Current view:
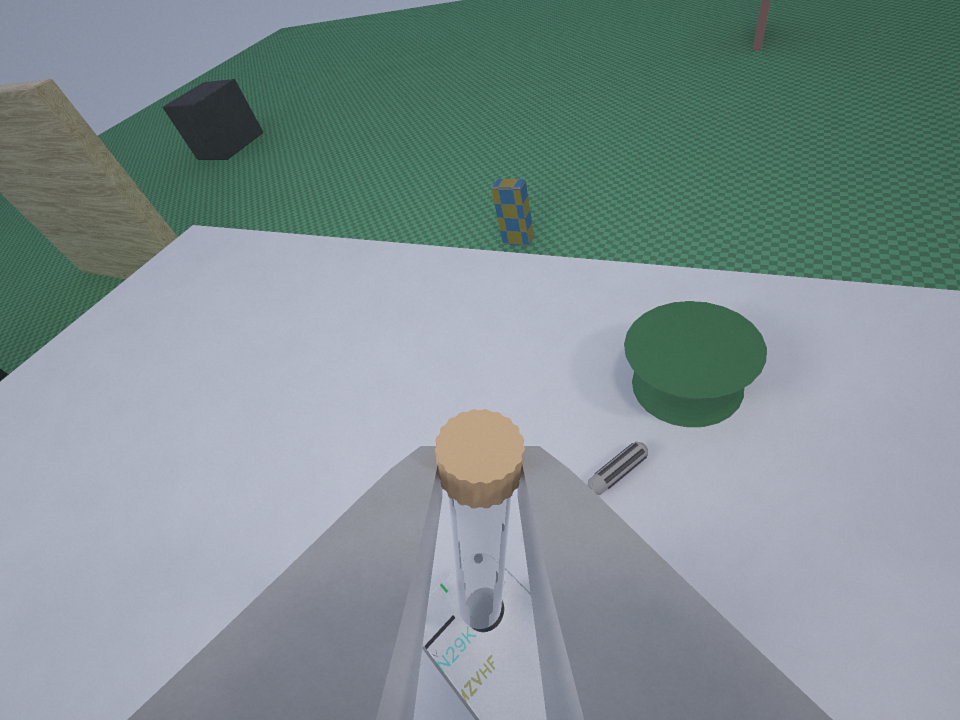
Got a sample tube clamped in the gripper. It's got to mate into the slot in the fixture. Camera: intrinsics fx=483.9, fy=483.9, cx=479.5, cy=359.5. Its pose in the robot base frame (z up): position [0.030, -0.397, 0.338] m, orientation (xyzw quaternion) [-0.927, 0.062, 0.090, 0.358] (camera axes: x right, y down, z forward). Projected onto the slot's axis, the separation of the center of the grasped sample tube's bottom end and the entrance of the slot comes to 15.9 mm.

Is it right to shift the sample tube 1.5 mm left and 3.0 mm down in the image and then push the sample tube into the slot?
Not yet. That move goes the wrong way. Tilt the sample tube's upper end 12.2° left and 2.9° down in the image, pivoting on its bottom. Shift the sample tube 1.5 mm left and 3.0 mm up in the image. Then slide it straight in.

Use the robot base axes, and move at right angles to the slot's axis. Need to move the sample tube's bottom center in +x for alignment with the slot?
No

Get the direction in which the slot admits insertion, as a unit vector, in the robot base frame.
[0.00, 0.00, -1.00]

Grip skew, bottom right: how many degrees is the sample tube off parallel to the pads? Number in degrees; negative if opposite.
0.0

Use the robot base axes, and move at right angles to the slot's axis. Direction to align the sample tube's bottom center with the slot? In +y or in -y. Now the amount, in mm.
3.1 mm +y

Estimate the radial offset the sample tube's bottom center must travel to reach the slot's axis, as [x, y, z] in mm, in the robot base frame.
[-1.4, 3.1, 0.0]

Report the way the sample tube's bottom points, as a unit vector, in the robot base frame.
[-0.21, -0.04, -0.98]
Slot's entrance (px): [484, 609]
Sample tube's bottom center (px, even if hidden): [479, 606]
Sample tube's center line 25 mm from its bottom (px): [479, 584]
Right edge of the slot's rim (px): [504, 608]
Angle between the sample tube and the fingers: 58.4°
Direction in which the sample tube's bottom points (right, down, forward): [0.00, 0.71, 0.71]
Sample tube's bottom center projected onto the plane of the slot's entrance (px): [487, 616]
